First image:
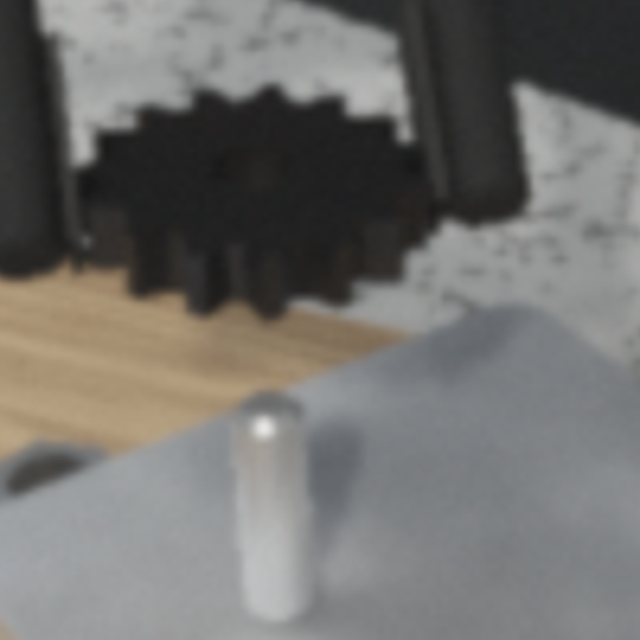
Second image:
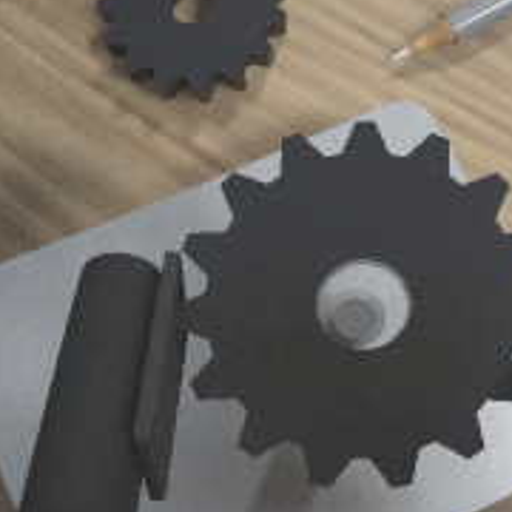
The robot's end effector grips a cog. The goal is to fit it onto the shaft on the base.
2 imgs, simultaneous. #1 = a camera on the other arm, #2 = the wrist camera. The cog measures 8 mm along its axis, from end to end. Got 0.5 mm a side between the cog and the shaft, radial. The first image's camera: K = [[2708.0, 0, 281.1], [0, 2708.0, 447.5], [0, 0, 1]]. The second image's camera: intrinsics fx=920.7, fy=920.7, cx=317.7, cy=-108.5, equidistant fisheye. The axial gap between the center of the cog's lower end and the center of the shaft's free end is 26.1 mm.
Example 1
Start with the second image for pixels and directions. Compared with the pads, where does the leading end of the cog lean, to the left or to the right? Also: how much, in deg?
right, 3°

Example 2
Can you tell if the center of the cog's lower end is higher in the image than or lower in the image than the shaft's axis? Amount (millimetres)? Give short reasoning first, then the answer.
Leading end at [363, 307], shaft at [355, 317]
Gap along the axis ≈ 26.1 mm
Pushed straight on, it lands at [354, 315]
Its miss has a component of 2.7 px toward the top of the picture
Scale that way ≈ 6.72 px/mm
Offset = 2.7 / 6.72 = 0.4 mm
So: higher, 0.4 mm

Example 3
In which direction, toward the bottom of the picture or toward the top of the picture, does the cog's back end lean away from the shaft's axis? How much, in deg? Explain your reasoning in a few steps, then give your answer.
Leading end at [363, 307]
10 mm back along its center line: [363, 304]
If it were straight, that would be at [367, 302]
The difference has a component of 1.4 px toward the bottom of the picture
At about 9.12 px/mm, that's 1.4 / 9.12 = 0.2 mm
Its back end leans asin(0.2 / 10) = 1° that way, so its leading end points toward the top of the picture
So: down, 1°

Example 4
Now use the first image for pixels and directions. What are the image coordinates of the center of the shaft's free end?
[266, 403]

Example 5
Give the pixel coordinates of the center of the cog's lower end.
[254, 227]

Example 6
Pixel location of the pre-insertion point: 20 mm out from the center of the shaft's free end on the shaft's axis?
[257, 268]

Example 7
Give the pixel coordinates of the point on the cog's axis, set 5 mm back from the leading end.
[254, 190]

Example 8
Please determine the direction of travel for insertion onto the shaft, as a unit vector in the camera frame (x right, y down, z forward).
[0.05, 0.80, 0.59]

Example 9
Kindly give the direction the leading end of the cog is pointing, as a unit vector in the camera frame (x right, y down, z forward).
[0.01, 0.82, 0.58]

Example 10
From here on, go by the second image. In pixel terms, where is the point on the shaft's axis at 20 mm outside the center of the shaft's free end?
[361, 312]

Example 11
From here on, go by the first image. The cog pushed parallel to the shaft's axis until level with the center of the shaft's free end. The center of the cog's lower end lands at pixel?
[267, 405]

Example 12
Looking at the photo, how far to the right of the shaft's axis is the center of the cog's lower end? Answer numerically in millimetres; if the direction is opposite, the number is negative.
+0.1
